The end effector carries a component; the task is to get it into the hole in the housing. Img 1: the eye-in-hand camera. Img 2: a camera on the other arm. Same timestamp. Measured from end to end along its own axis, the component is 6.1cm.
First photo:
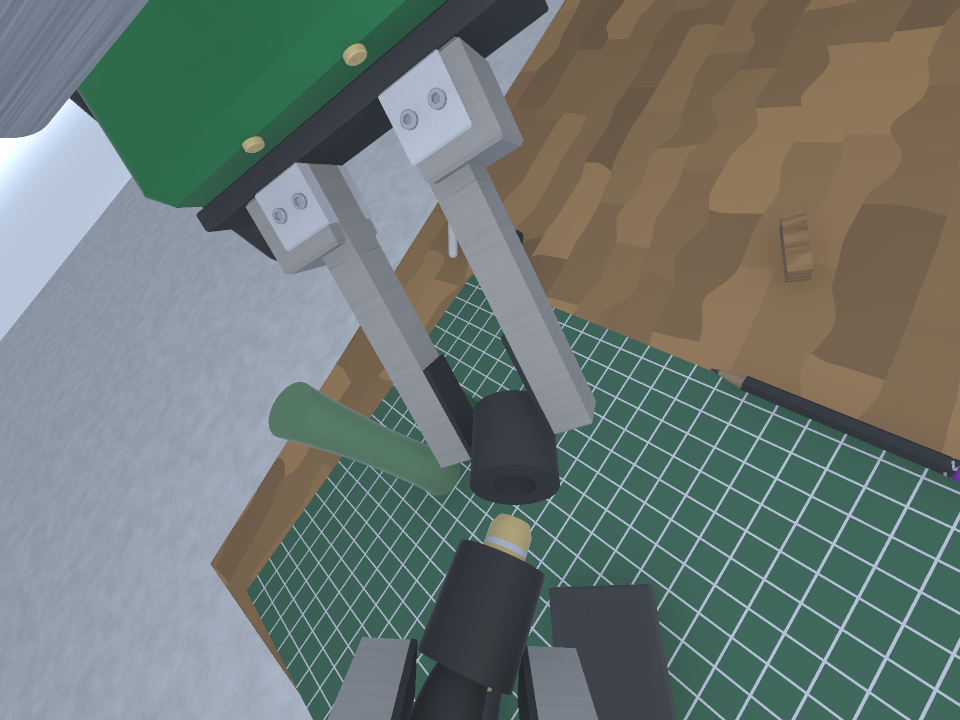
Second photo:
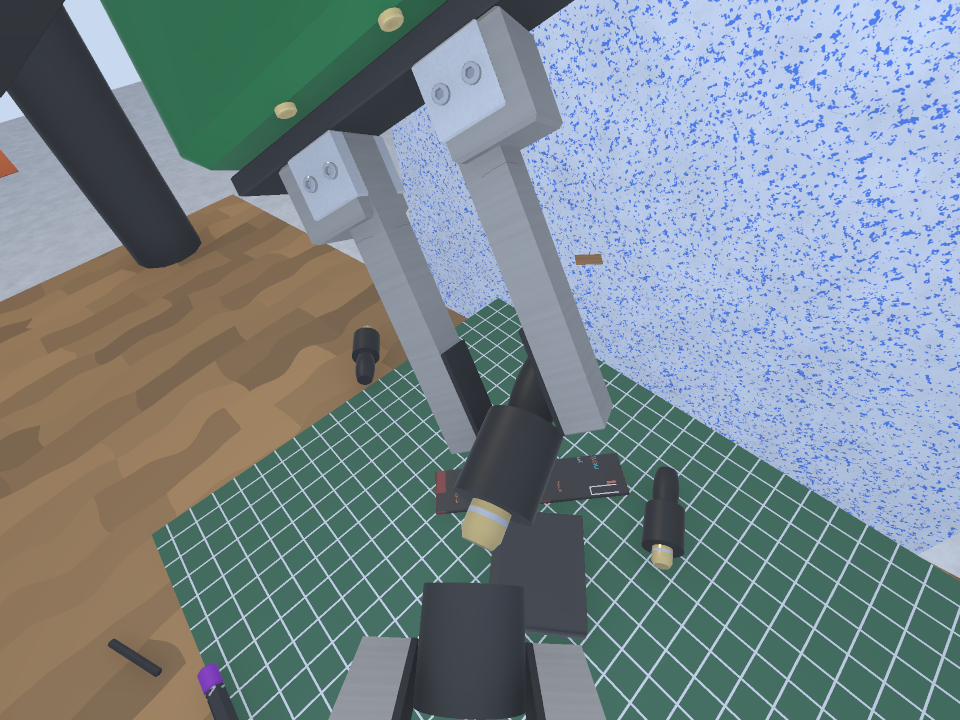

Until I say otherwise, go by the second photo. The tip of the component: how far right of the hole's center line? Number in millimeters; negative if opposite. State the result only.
0
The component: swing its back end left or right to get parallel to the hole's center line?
Left
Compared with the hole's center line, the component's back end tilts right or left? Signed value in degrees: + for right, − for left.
22
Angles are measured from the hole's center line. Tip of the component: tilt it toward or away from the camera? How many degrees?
Toward, 4°
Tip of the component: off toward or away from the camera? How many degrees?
Away, 4°
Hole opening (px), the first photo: (514, 486)
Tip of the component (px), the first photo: (514, 520)
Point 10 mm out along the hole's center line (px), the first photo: (515, 521)
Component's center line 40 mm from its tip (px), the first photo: (454, 697)
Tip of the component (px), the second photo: (476, 544)
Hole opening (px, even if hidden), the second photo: (474, 585)
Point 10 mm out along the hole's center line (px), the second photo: (475, 542)
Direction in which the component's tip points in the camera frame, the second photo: [-0.40, 0.82, -0.40]
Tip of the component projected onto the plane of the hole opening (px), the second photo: (475, 585)
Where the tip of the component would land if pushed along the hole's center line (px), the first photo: (513, 486)
